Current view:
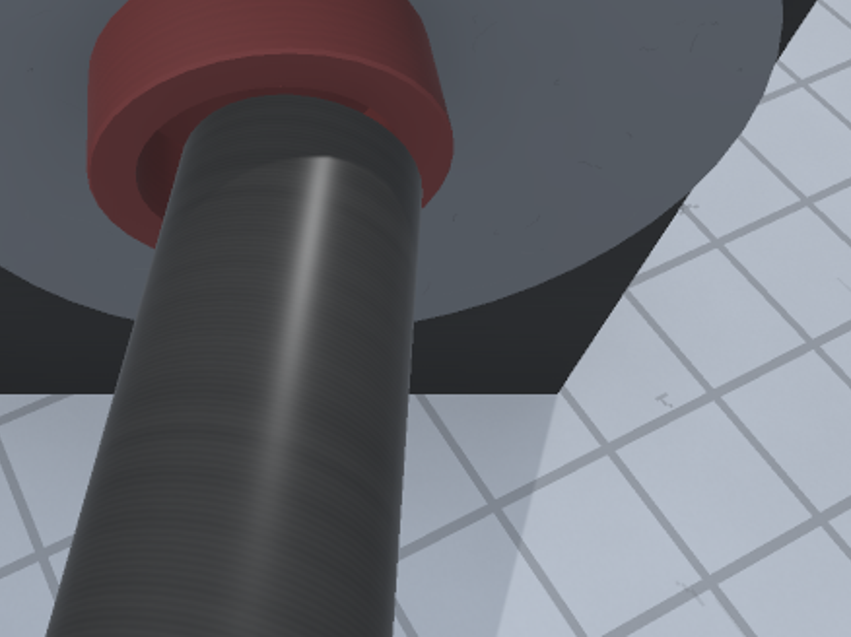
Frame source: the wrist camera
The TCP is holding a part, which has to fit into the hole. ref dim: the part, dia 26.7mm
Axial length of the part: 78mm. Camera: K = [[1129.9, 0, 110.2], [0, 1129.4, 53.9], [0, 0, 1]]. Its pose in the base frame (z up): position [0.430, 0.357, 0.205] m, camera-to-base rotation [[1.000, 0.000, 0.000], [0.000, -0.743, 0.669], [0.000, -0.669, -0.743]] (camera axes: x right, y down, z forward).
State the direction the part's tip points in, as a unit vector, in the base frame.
[0.25, 0.96, -0.10]
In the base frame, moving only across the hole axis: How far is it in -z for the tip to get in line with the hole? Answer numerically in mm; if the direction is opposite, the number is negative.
3
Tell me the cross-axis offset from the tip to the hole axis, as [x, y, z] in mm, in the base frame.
[-2.7, 0.0, -3.3]
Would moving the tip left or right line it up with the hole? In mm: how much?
3 mm left
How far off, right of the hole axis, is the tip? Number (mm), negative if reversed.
3
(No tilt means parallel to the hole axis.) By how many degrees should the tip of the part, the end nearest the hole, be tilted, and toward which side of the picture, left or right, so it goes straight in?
13° to the left
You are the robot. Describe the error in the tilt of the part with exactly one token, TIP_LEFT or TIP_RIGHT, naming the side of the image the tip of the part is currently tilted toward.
TIP_RIGHT
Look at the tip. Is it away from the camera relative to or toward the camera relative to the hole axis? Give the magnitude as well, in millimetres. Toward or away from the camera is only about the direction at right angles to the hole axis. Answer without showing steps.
3 mm toward
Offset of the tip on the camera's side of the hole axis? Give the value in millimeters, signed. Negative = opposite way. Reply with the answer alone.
3
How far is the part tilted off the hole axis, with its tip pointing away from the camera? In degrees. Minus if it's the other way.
8
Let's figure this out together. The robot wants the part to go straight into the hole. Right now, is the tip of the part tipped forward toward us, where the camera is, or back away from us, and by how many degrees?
Back away from us, 8 degrees.
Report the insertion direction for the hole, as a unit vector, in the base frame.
[0.00, 1.00, 0.00]
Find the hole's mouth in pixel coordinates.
(268, 173)
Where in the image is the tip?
(298, 182)
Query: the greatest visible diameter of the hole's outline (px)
268
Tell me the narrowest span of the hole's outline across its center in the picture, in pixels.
156
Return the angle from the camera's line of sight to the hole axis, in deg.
54
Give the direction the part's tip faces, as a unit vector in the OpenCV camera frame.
[0.25, -0.65, 0.72]
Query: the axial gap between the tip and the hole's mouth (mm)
4
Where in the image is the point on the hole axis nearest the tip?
(271, 199)
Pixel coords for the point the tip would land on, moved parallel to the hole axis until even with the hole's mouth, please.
(294, 155)
